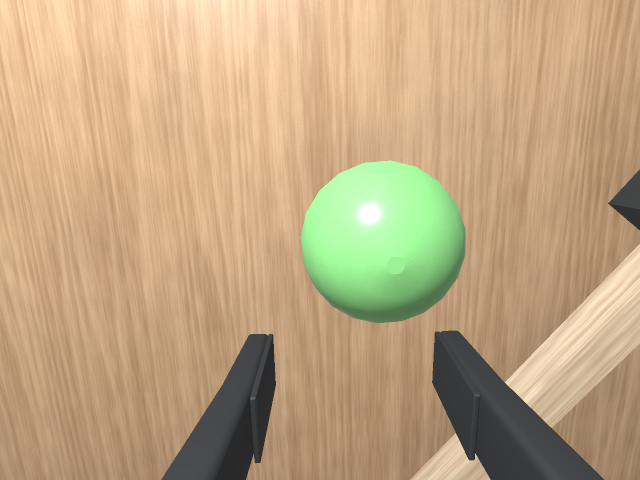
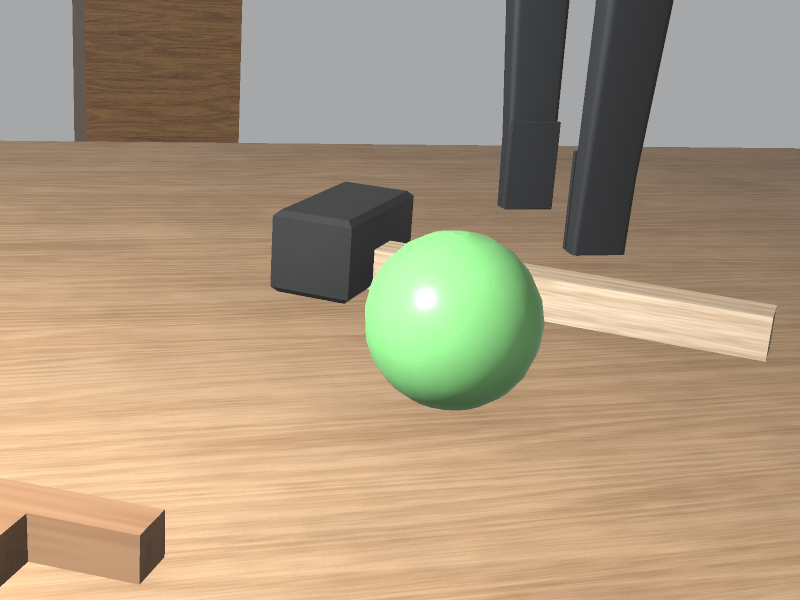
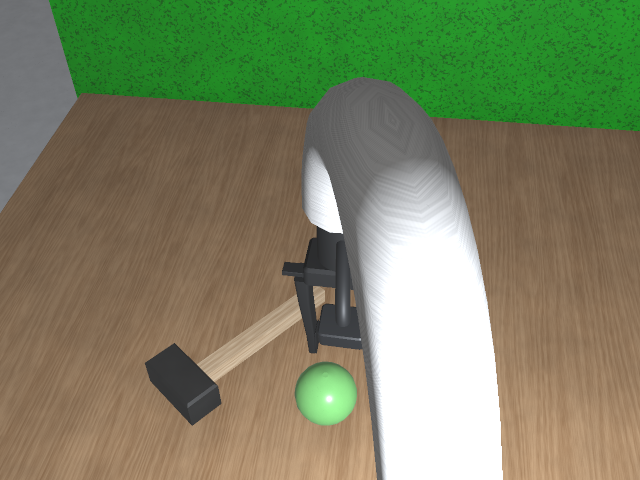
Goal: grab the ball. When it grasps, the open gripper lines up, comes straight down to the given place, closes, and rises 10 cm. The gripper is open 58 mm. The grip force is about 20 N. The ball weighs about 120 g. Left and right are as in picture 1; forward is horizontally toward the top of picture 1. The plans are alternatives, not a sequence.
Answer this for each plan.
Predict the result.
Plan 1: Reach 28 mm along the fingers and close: A finger hits the ball on the way in.
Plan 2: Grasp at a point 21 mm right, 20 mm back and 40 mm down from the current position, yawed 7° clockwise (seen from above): The fingers miss it, and close on air.
